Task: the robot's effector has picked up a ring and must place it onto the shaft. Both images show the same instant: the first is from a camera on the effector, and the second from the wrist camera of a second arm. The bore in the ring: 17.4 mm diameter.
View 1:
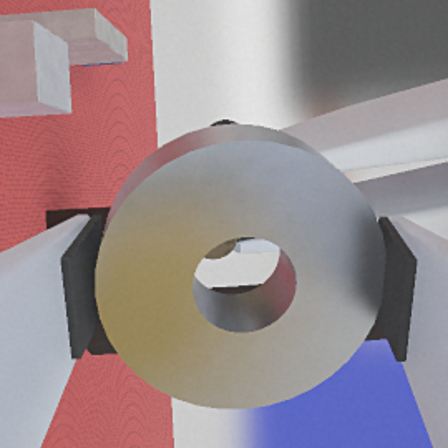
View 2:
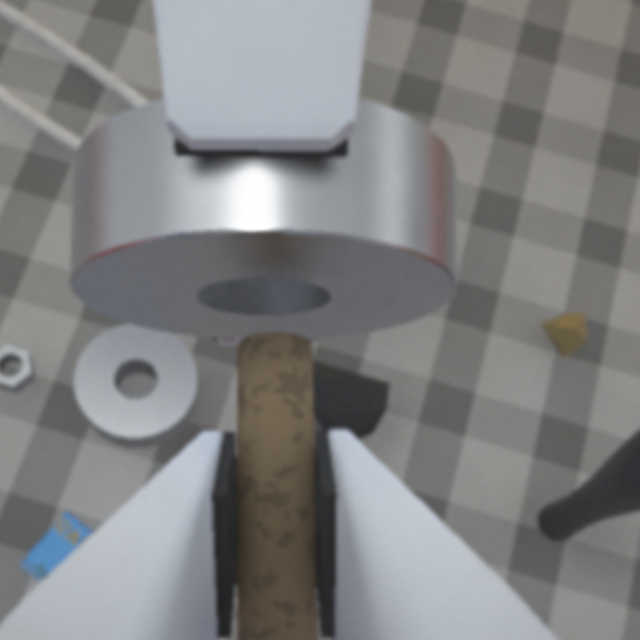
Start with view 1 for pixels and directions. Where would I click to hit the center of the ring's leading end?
(234, 252)

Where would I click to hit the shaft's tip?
(212, 236)

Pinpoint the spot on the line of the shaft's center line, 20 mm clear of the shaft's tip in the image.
(206, 280)

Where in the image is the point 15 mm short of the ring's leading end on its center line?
(245, 286)

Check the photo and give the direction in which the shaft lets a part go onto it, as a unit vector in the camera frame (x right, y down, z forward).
[0.01, -0.37, 0.93]

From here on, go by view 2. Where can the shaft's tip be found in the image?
(274, 345)

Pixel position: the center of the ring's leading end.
(263, 298)

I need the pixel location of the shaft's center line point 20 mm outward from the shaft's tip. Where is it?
(273, 207)

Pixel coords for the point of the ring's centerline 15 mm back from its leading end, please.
(264, 184)

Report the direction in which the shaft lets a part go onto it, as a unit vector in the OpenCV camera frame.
[0.01, 0.97, -0.22]

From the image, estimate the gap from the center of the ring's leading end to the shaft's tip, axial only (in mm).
4.8 mm

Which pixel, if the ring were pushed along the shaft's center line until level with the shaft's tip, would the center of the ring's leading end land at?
(263, 333)

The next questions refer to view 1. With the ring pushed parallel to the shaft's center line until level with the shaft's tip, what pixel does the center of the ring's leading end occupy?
(234, 243)

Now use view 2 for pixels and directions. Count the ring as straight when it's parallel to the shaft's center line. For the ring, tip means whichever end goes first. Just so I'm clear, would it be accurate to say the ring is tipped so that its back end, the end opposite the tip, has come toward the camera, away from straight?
Yes

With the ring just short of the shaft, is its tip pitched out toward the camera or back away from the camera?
Back away from the camera

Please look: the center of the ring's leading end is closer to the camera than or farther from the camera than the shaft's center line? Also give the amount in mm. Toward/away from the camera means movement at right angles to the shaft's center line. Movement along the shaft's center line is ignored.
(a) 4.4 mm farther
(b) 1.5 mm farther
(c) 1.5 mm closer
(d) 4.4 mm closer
d

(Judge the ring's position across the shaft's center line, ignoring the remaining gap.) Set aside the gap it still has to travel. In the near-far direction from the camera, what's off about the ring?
It's too near the camera.

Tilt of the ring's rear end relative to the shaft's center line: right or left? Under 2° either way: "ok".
ok

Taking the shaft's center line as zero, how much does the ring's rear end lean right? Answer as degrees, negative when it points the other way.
0.8
